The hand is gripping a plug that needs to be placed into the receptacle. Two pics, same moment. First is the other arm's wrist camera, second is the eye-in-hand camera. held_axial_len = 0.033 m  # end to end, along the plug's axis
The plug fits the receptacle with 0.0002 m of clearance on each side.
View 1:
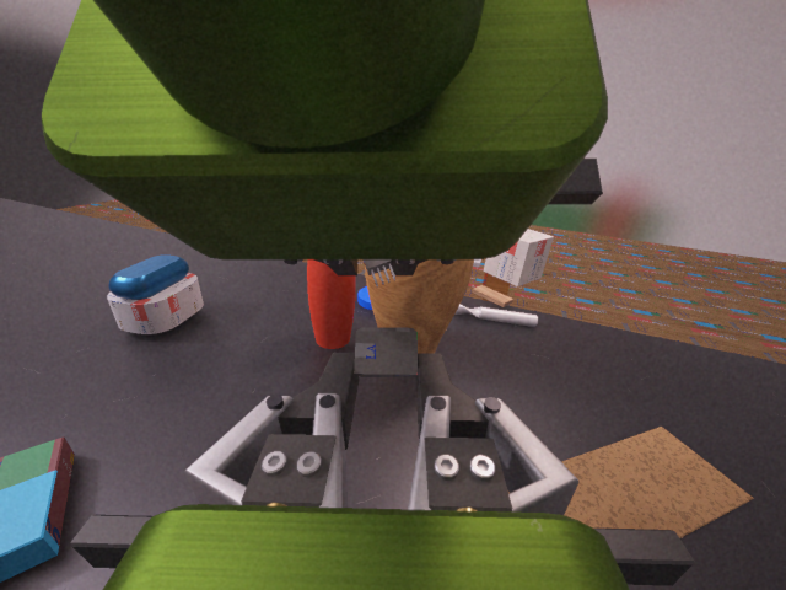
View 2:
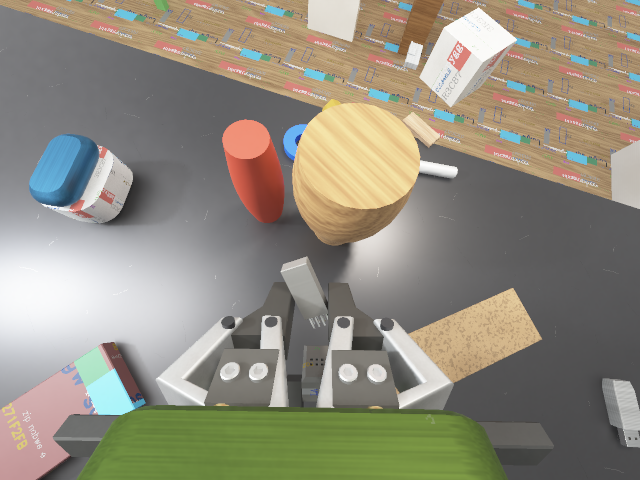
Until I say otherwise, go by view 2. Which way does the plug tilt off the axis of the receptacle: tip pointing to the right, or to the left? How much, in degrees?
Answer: right, 20.7 degrees

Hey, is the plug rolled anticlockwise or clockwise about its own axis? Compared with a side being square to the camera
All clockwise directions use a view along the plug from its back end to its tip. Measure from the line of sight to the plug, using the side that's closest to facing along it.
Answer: clockwise

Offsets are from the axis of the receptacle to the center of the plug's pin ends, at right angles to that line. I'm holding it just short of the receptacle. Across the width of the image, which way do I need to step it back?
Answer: To the left.

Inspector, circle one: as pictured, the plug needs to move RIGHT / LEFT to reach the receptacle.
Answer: Left

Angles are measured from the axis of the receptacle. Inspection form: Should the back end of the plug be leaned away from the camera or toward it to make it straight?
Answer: The back end should be leaned 4.8° toward the camera.

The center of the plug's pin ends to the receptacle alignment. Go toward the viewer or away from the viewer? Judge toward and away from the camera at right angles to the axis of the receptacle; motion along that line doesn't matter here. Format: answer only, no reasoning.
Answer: toward

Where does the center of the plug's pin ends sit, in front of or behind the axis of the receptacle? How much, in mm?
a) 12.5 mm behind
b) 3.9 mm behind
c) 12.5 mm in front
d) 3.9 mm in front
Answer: b
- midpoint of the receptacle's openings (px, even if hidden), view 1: (381,331)
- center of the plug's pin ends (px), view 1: (386,282)
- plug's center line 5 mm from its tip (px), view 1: (382,271)
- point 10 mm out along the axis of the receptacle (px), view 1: (381,305)
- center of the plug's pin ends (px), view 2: (322,323)
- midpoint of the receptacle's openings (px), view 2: (319,361)
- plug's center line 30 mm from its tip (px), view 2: (296,269)
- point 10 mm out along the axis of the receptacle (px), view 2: (319,347)
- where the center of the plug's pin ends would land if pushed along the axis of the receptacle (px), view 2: (322,354)
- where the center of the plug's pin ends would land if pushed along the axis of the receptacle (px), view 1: (384,333)

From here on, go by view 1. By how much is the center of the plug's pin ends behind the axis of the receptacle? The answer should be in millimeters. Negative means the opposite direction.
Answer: 3.8

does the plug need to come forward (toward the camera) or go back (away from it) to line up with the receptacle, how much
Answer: forward, 3.8 mm
